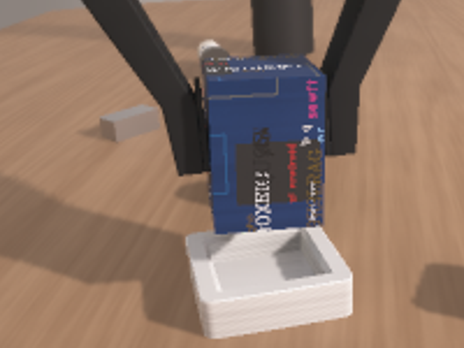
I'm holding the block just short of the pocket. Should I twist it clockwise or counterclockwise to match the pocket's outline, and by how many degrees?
Counterclockwise, 4 degrees.
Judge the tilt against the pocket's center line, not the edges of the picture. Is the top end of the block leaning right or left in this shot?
Right.
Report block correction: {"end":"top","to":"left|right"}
{"end":"top","to":"left"}
